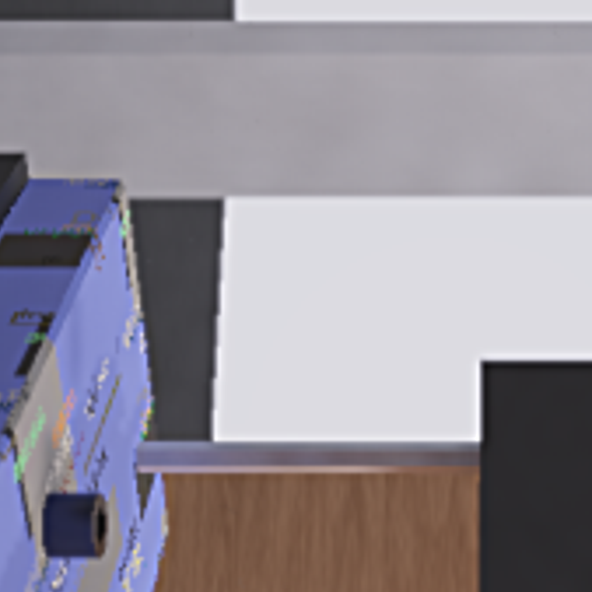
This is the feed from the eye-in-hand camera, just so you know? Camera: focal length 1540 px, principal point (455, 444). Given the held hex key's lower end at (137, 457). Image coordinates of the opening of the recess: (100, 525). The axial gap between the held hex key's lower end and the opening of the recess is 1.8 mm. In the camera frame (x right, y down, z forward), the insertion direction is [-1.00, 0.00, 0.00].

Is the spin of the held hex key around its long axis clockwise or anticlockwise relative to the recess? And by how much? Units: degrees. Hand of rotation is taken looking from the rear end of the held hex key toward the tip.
Hard to tell from this view: somewhere between 34° clockwise and 18° anticlockwise. A closer look or another angle would help.

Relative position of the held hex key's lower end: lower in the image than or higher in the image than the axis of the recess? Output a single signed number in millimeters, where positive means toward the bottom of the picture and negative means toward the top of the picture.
-7.1

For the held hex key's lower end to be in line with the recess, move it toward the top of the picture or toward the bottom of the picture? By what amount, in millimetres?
7.1 mm down

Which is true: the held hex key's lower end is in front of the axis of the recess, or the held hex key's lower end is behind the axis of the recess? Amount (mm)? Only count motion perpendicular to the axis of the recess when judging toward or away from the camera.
9.3 mm behind

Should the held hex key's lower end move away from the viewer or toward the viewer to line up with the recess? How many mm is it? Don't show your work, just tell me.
9.3 mm toward
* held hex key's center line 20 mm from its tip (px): (323, 457)
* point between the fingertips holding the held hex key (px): (554, 425)
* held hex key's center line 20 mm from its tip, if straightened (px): (324, 457)
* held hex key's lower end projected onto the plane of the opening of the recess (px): (121, 457)
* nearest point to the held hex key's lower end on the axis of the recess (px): (118, 525)
